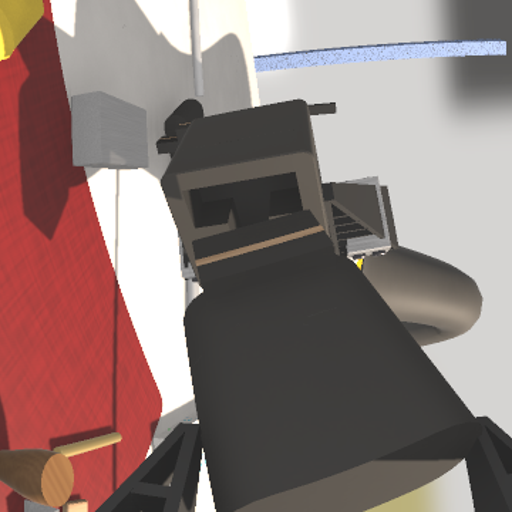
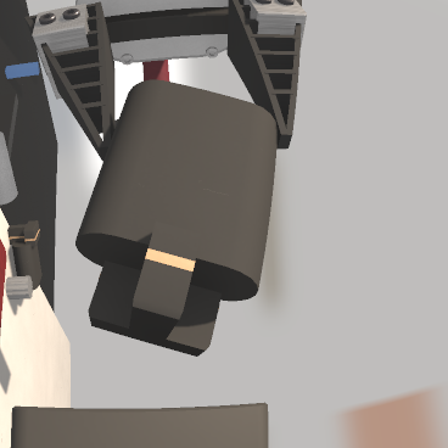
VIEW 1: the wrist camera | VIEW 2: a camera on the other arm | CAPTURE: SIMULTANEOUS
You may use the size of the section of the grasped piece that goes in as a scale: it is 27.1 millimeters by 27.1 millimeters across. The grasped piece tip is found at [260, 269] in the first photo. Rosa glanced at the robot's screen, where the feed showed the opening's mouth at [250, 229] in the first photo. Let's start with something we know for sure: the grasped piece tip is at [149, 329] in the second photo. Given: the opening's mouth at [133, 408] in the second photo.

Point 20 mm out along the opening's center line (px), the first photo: [244, 278]
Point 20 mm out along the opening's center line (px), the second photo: [132, 310]
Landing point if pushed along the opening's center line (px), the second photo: [150, 408]
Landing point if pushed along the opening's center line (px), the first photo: [263, 232]
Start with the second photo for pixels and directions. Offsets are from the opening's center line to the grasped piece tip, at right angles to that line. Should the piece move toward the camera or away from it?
away
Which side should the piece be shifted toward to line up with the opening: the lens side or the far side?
the far side
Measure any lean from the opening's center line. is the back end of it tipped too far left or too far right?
right
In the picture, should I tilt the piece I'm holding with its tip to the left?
No
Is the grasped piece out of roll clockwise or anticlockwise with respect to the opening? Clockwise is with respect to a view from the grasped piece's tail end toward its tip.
Clockwise
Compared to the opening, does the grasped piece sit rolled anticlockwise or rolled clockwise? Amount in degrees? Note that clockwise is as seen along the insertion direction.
Clockwise, 3 degrees
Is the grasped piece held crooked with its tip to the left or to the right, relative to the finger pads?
Left
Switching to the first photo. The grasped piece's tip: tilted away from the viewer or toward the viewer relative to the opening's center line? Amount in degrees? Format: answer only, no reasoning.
Away, 5 degrees
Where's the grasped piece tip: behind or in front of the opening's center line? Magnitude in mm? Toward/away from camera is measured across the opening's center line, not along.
Behind, 0.4 mm
